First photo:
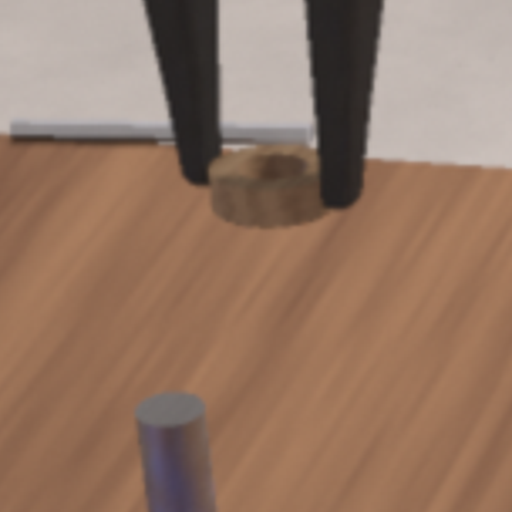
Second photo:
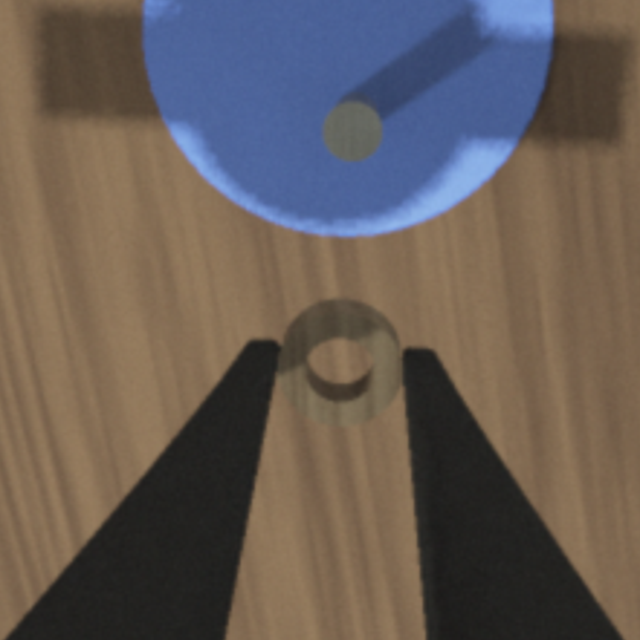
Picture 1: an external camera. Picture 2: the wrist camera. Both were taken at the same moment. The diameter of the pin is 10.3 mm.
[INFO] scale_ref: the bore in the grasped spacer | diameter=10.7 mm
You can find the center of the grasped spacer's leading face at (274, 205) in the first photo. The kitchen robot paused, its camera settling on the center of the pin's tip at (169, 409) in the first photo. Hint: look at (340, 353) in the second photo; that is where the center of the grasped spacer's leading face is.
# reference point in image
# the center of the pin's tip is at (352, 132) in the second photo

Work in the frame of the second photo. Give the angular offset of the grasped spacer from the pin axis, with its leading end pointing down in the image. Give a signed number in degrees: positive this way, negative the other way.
-6
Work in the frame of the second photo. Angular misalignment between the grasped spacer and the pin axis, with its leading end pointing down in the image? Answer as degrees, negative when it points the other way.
-6
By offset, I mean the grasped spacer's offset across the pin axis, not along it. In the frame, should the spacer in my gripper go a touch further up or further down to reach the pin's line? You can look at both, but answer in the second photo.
up
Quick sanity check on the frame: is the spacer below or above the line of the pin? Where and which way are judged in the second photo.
Below
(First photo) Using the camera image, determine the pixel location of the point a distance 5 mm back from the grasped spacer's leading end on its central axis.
(273, 173)
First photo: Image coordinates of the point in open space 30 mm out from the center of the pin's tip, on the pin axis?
(147, 224)
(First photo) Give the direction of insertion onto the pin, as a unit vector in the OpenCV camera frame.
[0.08, 0.82, 0.57]
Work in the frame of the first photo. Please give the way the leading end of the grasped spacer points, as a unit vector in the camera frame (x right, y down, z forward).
[0.04, 0.87, 0.50]
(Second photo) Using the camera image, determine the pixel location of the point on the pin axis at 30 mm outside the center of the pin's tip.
(349, 148)
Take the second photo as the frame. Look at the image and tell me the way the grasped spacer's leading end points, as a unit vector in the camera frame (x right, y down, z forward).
[0.03, -0.29, 0.96]
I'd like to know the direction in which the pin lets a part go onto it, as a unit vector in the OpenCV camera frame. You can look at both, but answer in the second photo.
[0.03, -0.20, 0.98]
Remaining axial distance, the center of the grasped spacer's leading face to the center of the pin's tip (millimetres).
17.0 mm
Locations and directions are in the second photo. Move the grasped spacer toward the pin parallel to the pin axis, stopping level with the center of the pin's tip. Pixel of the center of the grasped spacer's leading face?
(343, 320)
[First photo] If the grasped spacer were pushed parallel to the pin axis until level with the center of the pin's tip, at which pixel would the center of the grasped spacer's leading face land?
(285, 306)
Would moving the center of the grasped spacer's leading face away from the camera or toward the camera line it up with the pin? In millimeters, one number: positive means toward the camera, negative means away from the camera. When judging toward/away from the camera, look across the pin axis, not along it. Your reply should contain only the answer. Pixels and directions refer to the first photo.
+28.2
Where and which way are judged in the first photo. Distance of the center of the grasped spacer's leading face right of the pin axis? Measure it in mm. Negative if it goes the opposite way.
+18.8
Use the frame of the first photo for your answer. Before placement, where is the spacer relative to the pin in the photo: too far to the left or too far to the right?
It's too far to the right.
